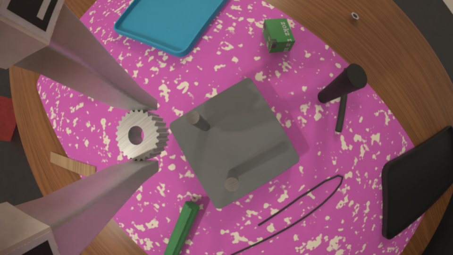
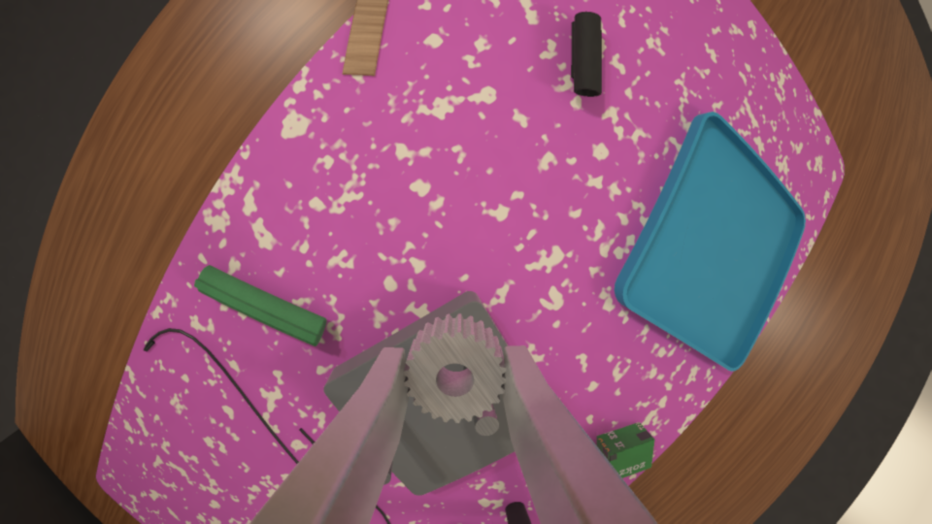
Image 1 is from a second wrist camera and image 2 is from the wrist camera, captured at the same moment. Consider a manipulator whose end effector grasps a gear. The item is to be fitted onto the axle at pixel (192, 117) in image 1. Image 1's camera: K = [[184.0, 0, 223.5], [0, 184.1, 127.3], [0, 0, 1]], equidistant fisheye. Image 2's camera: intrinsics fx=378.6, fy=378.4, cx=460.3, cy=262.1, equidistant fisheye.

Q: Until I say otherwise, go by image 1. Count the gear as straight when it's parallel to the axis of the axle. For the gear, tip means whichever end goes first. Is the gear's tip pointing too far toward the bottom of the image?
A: No
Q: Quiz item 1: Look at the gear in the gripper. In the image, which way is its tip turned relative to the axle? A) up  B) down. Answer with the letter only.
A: A
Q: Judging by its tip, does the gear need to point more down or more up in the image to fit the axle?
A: down
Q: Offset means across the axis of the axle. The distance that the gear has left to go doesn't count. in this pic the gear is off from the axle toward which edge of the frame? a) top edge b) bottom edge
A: b
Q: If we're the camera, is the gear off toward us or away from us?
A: away from us
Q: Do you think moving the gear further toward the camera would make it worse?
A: No
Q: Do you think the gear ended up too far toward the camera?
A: No
